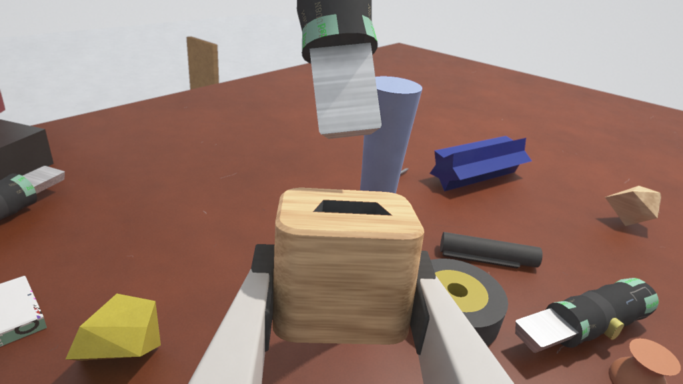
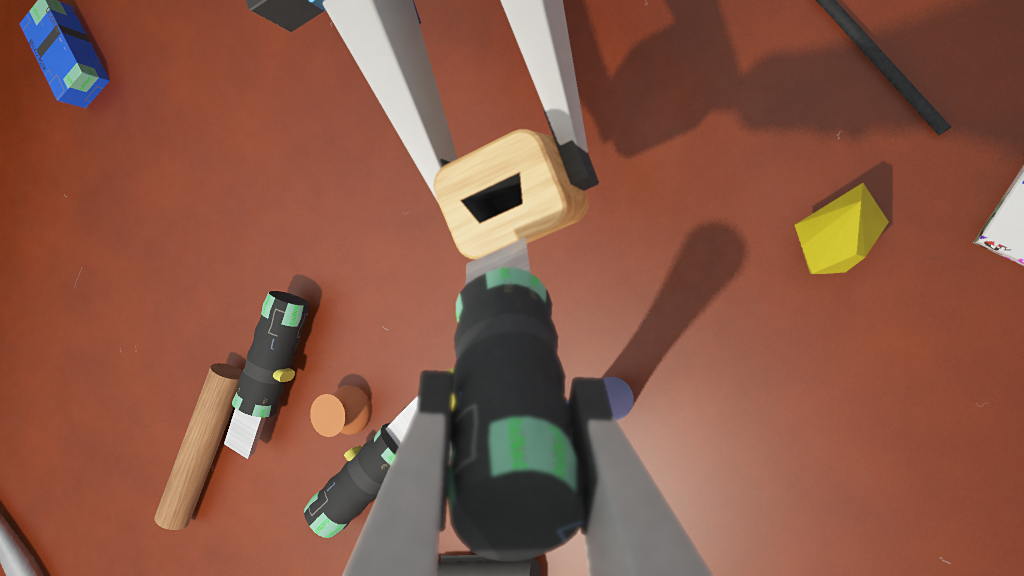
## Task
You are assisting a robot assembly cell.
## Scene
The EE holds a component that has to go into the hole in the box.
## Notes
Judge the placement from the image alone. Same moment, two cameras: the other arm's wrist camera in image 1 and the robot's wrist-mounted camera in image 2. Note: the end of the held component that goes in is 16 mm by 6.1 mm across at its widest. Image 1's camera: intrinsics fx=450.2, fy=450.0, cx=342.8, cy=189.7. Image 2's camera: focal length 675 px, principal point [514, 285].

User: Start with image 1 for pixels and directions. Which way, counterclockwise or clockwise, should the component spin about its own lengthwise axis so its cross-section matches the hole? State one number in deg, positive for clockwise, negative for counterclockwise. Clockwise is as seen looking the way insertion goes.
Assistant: -1
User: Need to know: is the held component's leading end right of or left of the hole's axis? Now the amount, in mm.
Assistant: 2 mm left
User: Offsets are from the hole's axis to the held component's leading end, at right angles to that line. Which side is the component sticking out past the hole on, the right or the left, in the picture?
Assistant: left
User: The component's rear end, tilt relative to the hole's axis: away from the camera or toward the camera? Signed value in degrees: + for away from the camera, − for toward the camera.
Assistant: 27
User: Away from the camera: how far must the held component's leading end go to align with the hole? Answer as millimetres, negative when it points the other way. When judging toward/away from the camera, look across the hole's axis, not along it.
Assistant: -15
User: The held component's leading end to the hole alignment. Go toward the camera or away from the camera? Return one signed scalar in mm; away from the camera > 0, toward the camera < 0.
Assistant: -15
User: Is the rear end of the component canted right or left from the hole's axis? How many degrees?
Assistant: 12 degrees left
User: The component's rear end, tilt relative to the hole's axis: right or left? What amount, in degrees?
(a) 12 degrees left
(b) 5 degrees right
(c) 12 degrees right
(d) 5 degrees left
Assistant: a
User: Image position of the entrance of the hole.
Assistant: [351, 207]
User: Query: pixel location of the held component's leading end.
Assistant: [350, 133]
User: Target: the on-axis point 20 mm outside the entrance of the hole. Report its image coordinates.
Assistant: [359, 124]
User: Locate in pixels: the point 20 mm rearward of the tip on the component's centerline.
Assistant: [341, 61]
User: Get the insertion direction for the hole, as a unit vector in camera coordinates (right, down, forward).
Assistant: [-0.08, 0.94, 0.34]
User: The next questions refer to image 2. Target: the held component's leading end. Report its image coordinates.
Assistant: [501, 259]
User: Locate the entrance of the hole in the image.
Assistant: [495, 200]
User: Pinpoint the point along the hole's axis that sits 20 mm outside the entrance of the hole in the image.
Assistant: [466, 201]
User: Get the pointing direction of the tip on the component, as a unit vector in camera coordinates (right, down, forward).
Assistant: [-0.05, -0.50, 0.87]
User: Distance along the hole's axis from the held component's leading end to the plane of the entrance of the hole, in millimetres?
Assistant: 14 mm
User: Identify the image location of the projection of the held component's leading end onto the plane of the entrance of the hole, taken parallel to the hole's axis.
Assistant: [518, 254]
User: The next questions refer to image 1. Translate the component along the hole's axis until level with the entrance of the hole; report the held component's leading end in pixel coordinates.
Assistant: [345, 185]
